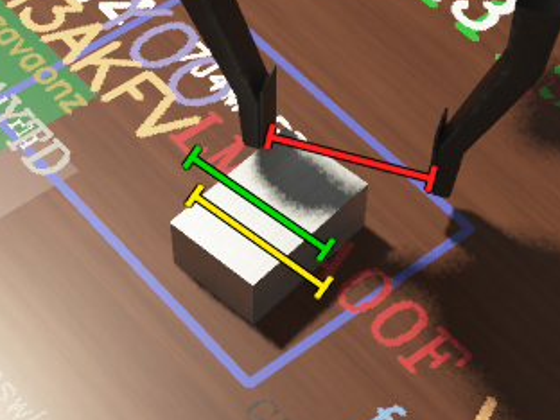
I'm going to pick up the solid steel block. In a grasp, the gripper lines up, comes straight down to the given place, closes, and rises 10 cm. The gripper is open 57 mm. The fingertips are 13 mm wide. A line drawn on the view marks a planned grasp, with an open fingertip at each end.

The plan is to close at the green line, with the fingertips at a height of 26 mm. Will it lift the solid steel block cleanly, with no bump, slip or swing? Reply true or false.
false
